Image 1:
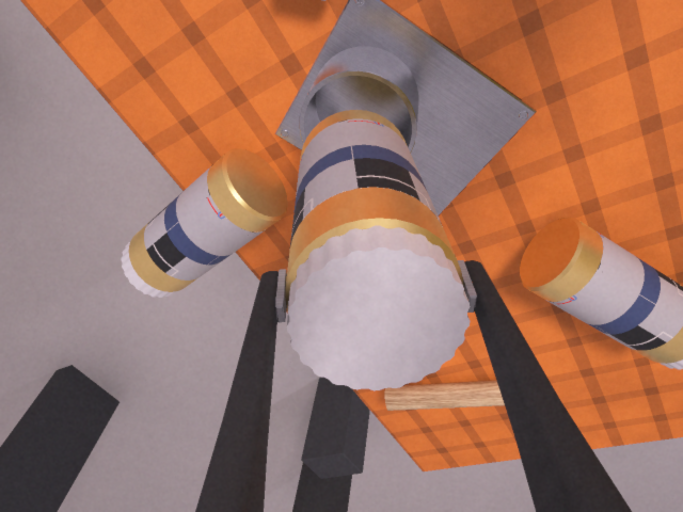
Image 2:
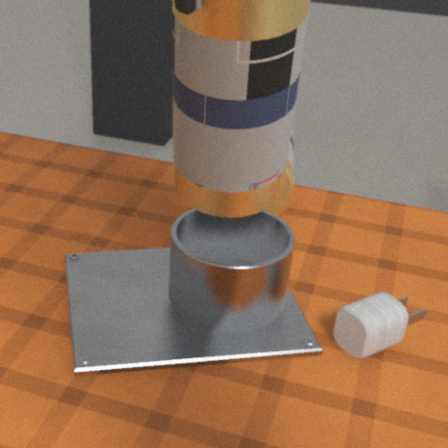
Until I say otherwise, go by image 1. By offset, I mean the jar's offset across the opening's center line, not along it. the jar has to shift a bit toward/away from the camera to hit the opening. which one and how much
toward, 4.0 mm
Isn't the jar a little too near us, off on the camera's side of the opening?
No
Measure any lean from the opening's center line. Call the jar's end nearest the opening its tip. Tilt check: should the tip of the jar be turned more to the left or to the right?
right
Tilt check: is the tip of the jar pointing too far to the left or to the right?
left
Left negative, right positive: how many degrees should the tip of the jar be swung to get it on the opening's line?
8°
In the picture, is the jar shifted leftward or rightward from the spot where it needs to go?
It's shifted rightward.
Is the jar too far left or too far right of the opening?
right
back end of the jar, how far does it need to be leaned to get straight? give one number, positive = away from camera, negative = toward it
+10°
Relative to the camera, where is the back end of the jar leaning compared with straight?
Toward the camera
